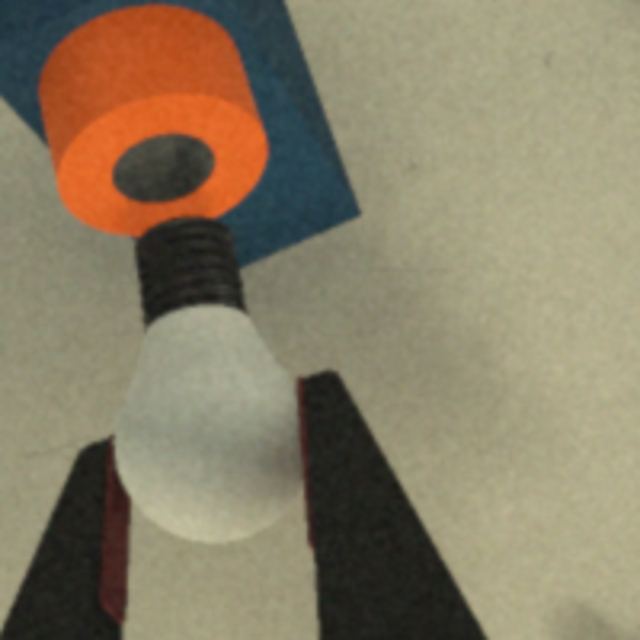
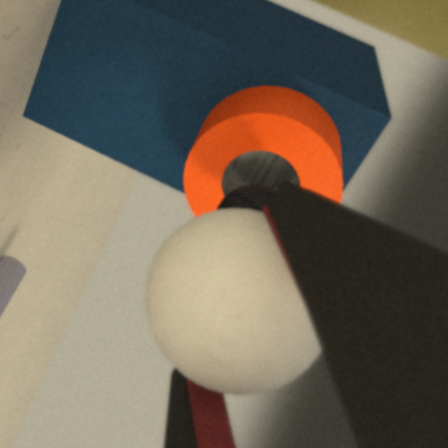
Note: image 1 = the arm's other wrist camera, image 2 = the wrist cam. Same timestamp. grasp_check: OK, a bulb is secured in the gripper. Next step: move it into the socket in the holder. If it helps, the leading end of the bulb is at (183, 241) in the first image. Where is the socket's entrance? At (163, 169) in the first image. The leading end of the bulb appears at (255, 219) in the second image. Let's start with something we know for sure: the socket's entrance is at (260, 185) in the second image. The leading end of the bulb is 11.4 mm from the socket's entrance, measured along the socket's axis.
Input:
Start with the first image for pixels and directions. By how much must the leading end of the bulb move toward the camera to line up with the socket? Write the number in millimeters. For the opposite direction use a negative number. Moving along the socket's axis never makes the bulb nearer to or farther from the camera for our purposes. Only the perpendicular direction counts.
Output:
-0.3
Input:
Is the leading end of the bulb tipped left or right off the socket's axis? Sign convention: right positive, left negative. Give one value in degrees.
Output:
+5
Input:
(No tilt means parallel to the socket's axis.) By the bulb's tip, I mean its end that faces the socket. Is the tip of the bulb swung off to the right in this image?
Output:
Yes.
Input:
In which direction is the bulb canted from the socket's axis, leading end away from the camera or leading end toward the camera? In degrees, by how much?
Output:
toward, 4 degrees
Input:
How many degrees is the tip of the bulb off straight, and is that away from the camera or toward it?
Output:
4°, toward the camera
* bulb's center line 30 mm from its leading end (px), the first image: (221, 481)
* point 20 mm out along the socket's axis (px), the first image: (199, 303)
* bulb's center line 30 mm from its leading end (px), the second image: (231, 318)
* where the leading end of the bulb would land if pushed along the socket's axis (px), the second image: (261, 187)
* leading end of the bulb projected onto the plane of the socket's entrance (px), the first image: (164, 167)
